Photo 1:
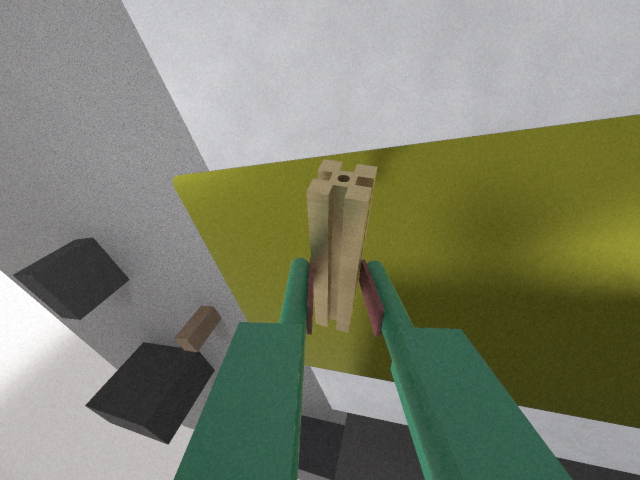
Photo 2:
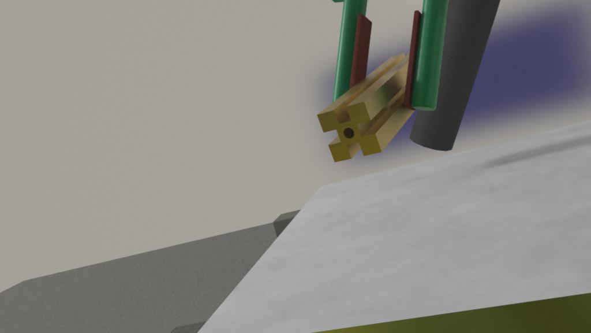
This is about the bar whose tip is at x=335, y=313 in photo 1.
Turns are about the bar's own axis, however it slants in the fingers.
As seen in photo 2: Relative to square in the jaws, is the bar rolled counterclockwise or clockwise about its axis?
Counterclockwise
